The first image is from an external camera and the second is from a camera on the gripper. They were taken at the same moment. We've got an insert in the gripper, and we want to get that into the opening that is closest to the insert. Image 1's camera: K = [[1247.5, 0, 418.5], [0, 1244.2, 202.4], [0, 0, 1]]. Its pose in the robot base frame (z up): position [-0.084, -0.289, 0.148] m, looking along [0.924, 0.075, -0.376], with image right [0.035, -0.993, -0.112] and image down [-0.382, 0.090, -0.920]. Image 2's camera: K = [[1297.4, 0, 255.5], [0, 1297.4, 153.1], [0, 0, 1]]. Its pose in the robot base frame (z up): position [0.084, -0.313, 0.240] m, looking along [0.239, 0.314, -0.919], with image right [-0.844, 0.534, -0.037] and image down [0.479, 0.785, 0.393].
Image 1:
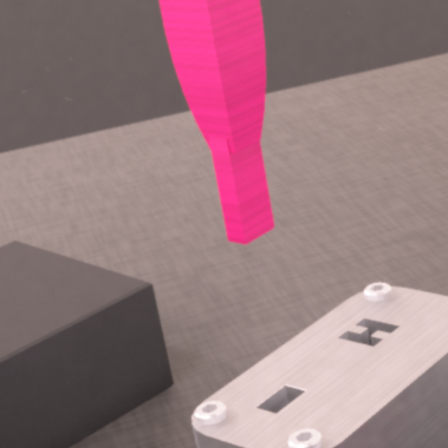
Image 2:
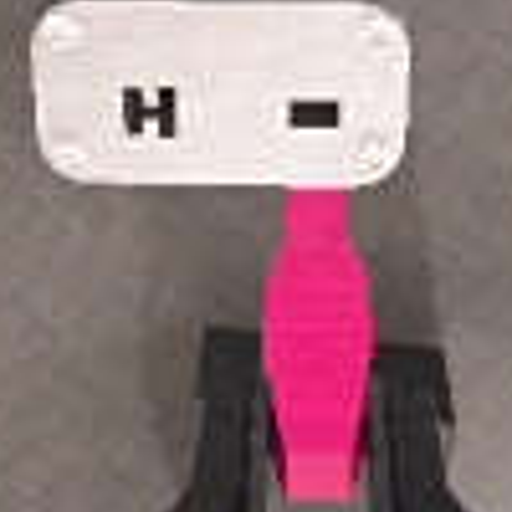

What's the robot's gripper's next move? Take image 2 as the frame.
It's lined up and straight, so guide it straight in.
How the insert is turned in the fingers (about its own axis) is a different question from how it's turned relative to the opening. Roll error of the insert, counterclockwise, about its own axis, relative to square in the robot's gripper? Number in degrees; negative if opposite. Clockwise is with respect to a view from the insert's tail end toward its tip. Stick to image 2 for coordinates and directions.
0
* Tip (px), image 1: x=251, y=234
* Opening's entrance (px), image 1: x=281, y=398
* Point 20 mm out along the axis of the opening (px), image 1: x=264, y=308
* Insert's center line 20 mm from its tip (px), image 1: x=233, y=134
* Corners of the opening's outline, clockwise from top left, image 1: x=255, y=407, x=285, y=384, x=306, y=390, x=276, y=413
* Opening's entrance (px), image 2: x=314, y=114
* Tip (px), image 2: x=315, y=198
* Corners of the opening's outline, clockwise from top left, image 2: x=288, y=100, x=340, y=100, x=339, y=128, x=288, y=127
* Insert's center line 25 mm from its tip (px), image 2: x=315, y=277
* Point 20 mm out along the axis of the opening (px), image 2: x=314, y=158
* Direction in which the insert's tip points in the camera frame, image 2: [0.04, -0.39, 0.92]
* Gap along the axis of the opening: 35.5 mm
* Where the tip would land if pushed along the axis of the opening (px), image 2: x=314, y=114
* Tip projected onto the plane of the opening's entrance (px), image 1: x=281, y=398
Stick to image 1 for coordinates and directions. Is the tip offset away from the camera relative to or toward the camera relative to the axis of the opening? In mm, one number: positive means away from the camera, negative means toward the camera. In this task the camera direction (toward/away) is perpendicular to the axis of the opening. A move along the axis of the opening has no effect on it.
0.0
